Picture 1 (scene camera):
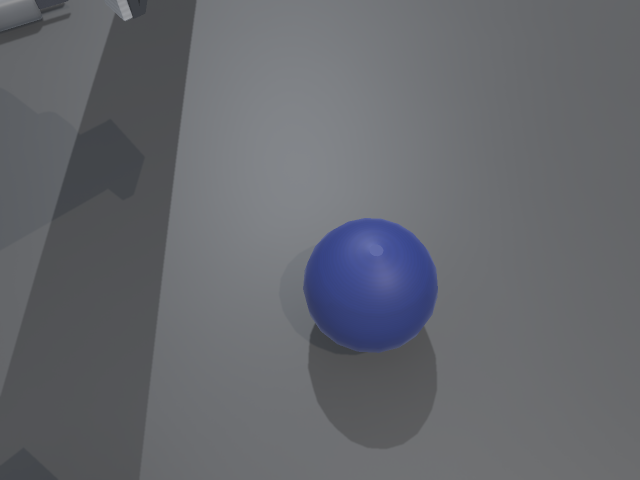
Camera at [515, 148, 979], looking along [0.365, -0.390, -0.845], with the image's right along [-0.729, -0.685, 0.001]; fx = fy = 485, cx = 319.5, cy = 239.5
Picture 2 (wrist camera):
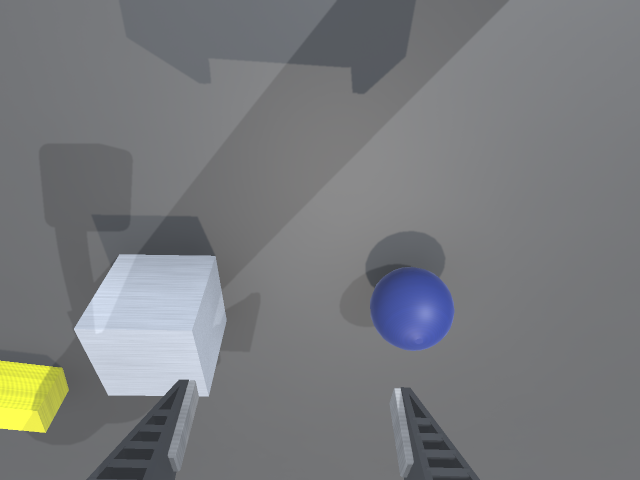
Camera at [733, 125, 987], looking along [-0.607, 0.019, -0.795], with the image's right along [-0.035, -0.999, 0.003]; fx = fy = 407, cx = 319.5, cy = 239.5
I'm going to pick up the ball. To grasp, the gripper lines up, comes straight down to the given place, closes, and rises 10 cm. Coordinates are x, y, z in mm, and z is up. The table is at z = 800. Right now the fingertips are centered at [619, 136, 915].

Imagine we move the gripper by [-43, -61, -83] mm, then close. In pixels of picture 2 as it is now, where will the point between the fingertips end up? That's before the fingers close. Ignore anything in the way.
[422, 293]

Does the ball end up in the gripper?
No

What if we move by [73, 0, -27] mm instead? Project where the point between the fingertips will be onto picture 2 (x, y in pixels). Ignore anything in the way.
[279, 134]

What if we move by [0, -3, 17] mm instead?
[303, 445]

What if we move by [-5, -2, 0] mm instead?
[301, 400]

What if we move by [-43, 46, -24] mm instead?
[196, 399]
